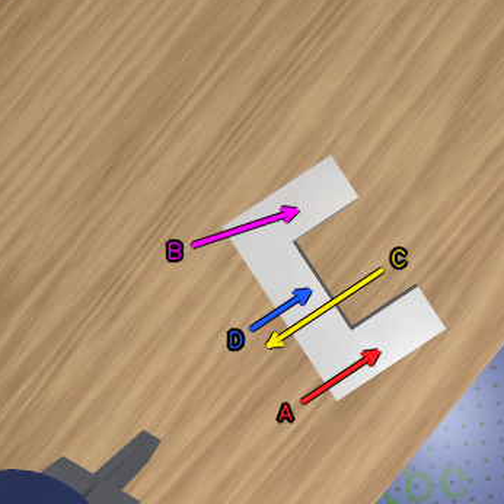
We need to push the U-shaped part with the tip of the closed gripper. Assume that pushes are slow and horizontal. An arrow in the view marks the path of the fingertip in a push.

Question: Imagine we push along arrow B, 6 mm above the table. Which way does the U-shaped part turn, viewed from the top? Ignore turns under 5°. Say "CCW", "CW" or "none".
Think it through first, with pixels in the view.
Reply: The push goes from [193, 245] to [295, 210].
In the view, it goes mostly right.
The center of mass is at [325, 282].
The push's line passes above the center of mass.
Pushing right, above the center of mass, turns it clockwise.
Answer: CW
